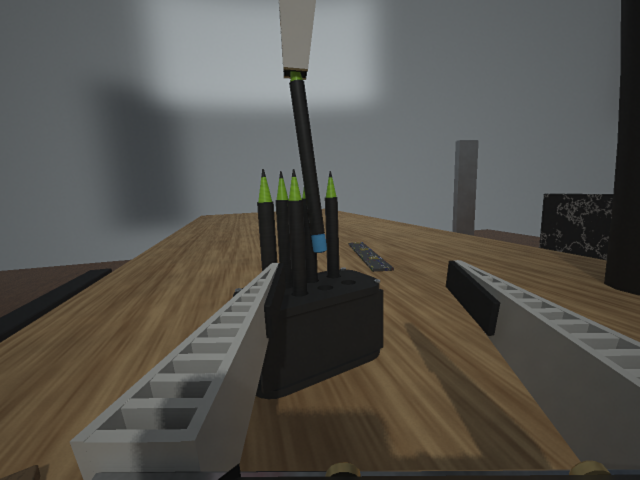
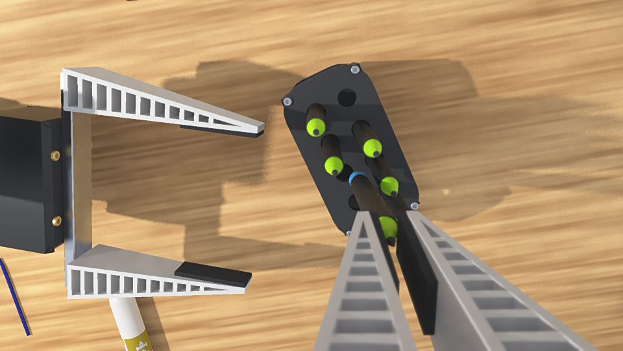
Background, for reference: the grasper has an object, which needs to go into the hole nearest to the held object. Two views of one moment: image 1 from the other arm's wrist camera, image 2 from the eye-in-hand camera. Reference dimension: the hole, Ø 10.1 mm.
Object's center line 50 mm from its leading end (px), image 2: (367, 198)
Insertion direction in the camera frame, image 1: [0.04, 0.99, 0.17]
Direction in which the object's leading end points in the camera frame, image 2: [0.01, -0.14, 0.99]
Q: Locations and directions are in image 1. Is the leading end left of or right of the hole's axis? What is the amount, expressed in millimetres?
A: Left, 2.2 mm
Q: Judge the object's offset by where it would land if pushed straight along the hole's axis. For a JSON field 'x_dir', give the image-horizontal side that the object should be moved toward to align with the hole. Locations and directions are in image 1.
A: right
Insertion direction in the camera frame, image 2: [0.01, -0.23, 0.97]
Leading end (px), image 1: (320, 251)
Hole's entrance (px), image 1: (325, 287)
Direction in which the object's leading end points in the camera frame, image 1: [0.14, 0.97, 0.18]
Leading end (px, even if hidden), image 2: (357, 179)
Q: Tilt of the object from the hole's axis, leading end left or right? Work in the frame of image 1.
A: Right
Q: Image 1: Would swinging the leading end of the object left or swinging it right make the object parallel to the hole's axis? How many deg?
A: Left, 6 degrees
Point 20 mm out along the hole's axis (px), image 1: (324, 256)
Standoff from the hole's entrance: 21.7 mm
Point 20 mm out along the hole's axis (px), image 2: (346, 182)
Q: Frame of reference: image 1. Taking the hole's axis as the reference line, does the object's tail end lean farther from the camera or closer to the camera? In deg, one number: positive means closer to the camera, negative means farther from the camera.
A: 1
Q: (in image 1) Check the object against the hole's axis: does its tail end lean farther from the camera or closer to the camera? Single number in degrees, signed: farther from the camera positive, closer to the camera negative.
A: -1
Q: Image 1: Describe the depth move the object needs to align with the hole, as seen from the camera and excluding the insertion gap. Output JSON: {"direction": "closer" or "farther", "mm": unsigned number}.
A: {"direction": "closer", "mm": 5.4}
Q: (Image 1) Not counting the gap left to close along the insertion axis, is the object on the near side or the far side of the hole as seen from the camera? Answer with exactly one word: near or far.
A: far
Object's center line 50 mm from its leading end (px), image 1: (309, 170)
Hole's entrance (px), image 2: (344, 172)
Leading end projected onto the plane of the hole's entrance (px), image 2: (354, 169)
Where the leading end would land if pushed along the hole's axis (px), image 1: (321, 285)
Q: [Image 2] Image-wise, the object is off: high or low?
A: High
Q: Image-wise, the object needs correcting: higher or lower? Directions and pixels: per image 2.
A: Lower
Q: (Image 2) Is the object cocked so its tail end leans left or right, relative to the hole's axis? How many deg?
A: 0 degrees
